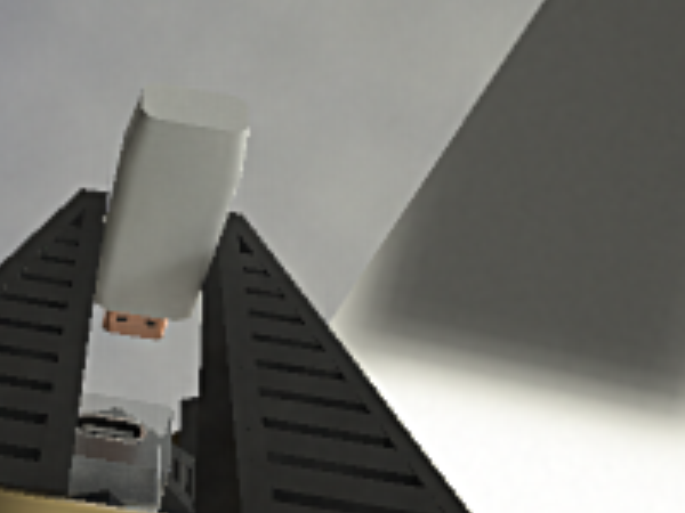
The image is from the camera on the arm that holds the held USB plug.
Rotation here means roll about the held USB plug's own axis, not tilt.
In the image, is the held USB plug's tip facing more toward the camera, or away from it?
away
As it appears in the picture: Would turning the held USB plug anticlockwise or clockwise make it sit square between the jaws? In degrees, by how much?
clockwise, 2 degrees
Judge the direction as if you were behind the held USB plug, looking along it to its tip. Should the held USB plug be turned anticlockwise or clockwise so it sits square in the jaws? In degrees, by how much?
clockwise, 2 degrees
